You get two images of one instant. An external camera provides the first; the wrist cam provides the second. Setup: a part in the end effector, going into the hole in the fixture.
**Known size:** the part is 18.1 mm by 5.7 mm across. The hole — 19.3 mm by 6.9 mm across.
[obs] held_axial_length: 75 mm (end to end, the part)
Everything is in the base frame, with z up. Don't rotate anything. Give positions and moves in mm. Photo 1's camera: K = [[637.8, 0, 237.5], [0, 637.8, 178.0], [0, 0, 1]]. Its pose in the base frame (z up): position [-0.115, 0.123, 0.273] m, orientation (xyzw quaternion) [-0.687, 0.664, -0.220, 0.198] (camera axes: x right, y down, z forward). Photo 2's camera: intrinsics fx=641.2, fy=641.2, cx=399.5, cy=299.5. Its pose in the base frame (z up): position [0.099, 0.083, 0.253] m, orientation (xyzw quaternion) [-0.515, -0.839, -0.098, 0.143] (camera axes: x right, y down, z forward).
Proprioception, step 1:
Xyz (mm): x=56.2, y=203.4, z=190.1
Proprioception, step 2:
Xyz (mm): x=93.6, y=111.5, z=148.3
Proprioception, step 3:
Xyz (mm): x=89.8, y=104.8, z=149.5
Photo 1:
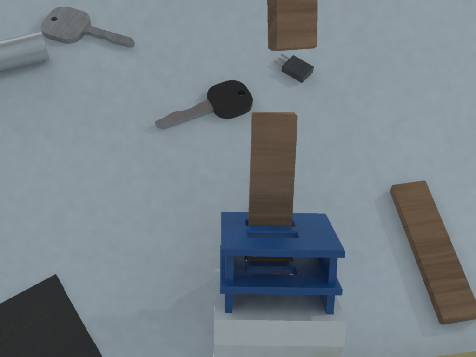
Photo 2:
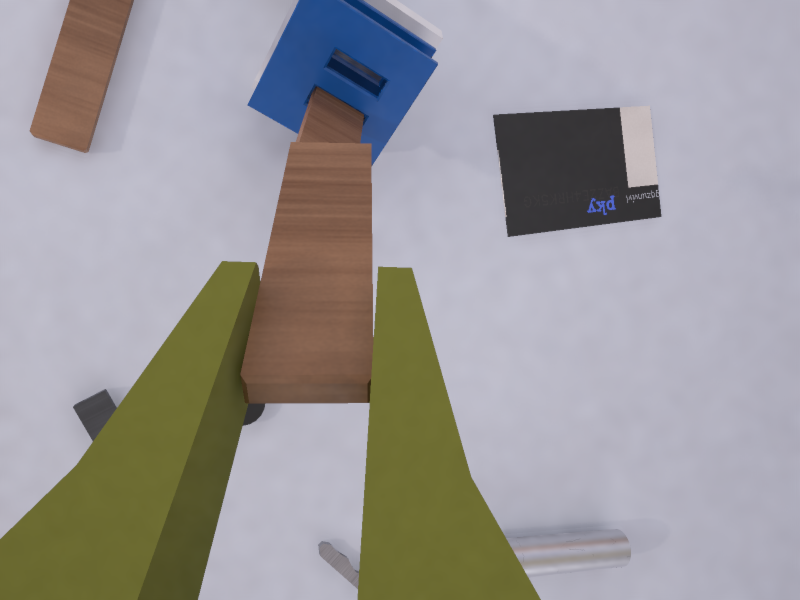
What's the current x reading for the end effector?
89.8 mm
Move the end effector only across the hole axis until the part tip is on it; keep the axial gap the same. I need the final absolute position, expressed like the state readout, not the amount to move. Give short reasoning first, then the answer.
Now at x=89.8, y=104.8, z=149.5
Move by x=3.1, y=4.1, z=-2.7
x: 89.8 + 3.1 = 92.9
y: 104.8 + 4.1 = 108.9
z: 149.5 - 2.7 = 146.8
Answer: x=92.9, y=108.9, z=146.8
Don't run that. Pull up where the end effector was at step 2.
x=93.6, y=111.5, z=148.3
